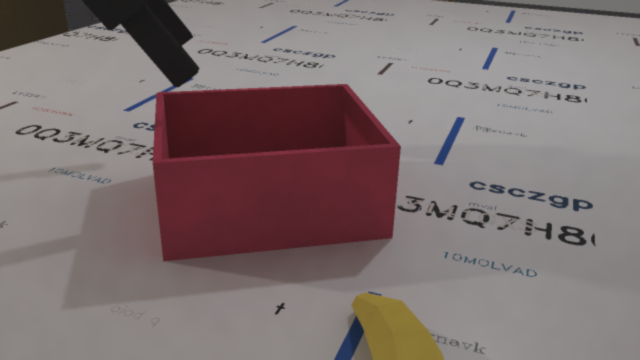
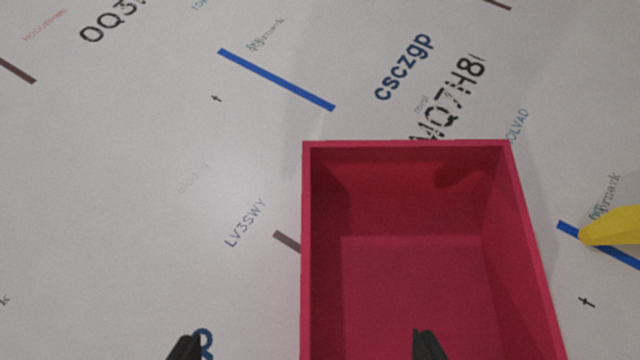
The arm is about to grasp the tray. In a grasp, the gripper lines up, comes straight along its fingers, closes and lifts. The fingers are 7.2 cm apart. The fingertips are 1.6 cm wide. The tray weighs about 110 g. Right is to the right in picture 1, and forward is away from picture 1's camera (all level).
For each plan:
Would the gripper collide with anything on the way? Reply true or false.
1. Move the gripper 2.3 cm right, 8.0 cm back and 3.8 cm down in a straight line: true
